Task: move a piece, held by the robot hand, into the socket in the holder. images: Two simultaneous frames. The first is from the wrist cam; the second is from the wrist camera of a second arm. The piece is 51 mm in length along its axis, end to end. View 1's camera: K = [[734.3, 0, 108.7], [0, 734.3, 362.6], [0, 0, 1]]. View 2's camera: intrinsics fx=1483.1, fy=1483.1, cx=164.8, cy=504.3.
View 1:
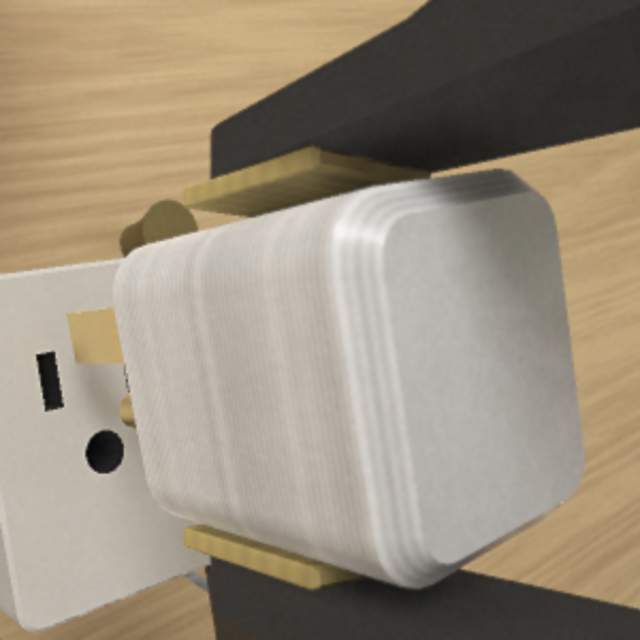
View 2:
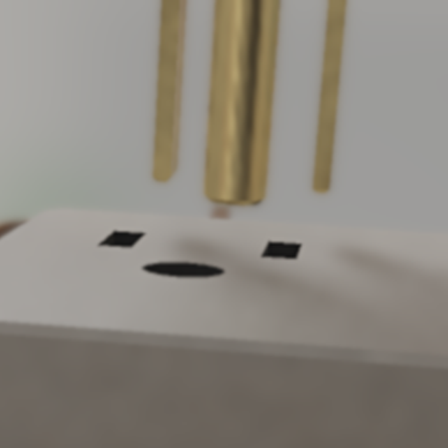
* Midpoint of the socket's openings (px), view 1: [98, 409]
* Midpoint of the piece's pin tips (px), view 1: [124, 366]
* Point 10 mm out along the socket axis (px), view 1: [137, 414]
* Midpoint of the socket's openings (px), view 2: [193, 255]
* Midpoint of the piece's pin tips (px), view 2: [238, 192]
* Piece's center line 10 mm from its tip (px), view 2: [248, 58]
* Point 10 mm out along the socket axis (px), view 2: [200, 119]
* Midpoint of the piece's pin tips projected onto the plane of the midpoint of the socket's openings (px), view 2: [235, 246]
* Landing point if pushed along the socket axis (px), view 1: [108, 366]
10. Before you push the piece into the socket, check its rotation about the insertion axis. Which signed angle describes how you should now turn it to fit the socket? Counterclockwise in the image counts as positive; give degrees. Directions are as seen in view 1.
-2.1°
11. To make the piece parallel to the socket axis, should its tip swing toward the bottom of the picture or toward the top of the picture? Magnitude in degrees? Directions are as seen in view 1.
Up, 0.2°
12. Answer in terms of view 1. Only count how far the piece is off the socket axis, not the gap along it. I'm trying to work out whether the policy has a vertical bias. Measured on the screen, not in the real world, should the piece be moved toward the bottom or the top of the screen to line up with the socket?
Bottom
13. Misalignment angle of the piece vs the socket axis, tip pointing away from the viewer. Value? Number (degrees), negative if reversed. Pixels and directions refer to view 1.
-0.5
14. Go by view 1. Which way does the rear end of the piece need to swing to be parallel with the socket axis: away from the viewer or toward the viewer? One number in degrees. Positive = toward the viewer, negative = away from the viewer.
0.5
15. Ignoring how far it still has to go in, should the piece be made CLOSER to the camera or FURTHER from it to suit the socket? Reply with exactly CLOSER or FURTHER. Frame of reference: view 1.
CLOSER
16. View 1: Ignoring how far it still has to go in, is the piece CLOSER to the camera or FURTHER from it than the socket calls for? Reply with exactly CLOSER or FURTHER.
FURTHER
